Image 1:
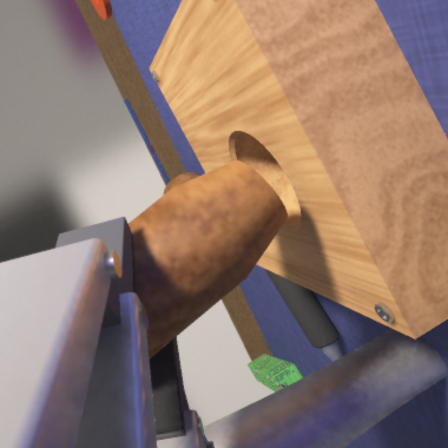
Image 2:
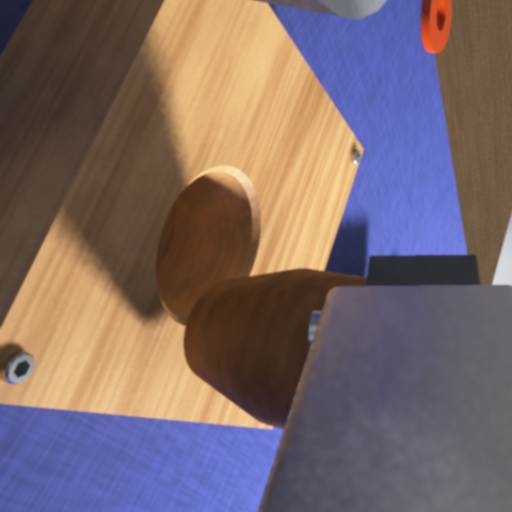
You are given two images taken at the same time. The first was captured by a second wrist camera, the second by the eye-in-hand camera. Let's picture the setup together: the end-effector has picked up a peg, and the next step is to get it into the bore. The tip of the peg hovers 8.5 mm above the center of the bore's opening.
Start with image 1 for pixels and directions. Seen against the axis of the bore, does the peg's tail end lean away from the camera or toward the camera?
Away
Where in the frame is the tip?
[258, 190]
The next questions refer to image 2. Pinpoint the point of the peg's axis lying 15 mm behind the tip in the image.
[278, 341]
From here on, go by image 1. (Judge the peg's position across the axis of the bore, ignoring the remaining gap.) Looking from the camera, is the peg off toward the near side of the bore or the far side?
Near side
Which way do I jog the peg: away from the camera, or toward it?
away
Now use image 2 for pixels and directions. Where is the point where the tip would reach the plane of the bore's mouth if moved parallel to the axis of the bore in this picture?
[189, 320]
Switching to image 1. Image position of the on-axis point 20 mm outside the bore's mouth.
[207, 211]
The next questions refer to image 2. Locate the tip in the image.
[222, 329]
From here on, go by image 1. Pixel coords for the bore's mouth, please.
[261, 181]
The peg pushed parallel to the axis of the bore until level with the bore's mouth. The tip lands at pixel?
[284, 175]
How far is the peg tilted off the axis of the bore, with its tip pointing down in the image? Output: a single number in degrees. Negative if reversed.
-9.5
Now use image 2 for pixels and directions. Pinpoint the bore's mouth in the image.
[214, 246]
